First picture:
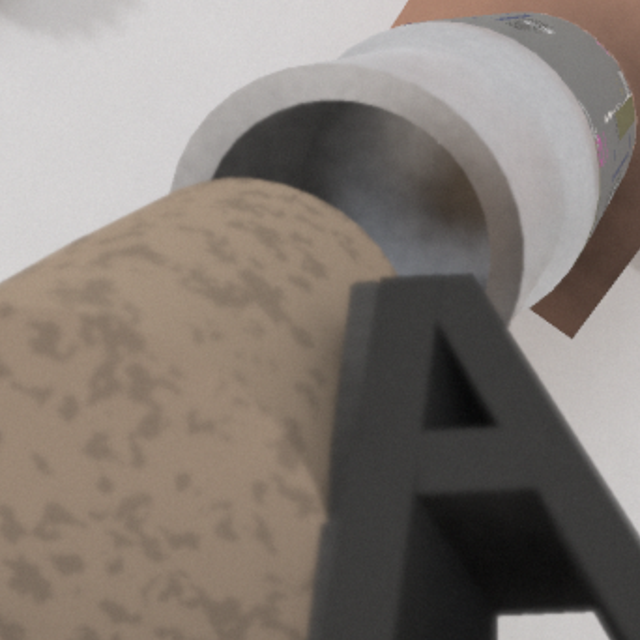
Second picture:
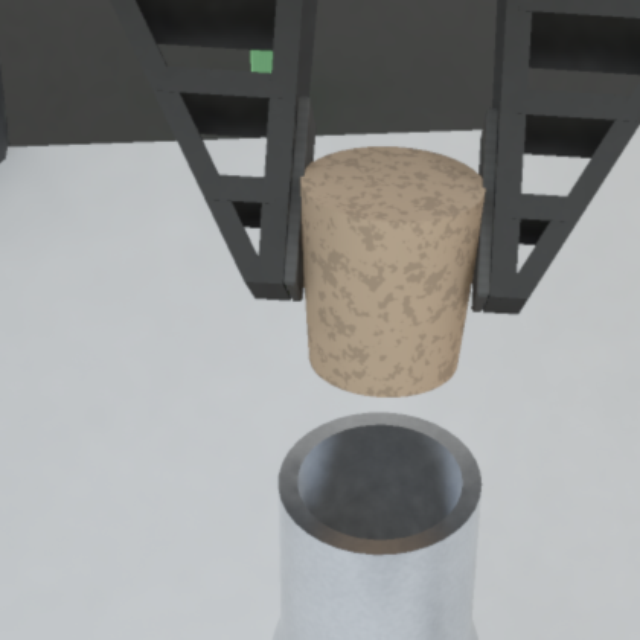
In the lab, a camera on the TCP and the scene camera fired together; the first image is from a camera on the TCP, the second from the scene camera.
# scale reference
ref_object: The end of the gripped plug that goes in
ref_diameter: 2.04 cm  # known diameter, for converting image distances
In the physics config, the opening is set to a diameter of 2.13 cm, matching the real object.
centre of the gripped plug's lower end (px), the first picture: (262, 326)
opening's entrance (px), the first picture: (346, 246)
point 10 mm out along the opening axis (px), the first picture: (305, 274)
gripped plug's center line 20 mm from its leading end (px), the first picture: (121, 491)
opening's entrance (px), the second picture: (380, 479)
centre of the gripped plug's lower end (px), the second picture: (383, 357)
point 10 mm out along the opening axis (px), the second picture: (381, 421)
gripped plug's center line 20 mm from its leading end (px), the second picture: (391, 211)
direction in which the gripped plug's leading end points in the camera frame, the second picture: [-0.07, 0.91, 0.41]
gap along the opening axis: 19 mm
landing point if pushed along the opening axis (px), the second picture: (380, 472)
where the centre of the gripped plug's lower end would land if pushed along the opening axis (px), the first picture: (349, 263)
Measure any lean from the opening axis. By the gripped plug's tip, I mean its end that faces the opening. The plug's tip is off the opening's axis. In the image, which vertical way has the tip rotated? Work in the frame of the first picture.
Up
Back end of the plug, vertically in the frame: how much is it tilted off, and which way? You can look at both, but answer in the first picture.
8°, down
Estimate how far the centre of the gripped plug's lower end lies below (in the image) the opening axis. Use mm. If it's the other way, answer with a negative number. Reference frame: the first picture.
1
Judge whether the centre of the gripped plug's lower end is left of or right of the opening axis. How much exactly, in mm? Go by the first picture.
0 mm
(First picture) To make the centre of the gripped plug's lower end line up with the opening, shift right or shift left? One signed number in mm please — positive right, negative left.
0
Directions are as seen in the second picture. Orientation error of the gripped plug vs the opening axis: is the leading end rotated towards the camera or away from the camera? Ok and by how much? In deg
towards, 8 deg
